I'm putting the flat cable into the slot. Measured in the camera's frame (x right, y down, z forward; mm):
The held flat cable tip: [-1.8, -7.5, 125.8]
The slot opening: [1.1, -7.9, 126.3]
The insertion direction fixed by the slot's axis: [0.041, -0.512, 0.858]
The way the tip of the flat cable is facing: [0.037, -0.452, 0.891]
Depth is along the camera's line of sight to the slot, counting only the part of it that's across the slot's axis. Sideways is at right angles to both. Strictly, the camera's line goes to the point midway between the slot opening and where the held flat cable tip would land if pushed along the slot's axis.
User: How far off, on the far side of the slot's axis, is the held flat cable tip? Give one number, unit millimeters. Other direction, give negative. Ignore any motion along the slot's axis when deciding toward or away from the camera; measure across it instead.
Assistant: 0

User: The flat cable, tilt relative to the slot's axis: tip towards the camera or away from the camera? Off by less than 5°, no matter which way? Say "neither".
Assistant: neither

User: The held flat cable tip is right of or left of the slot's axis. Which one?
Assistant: Left
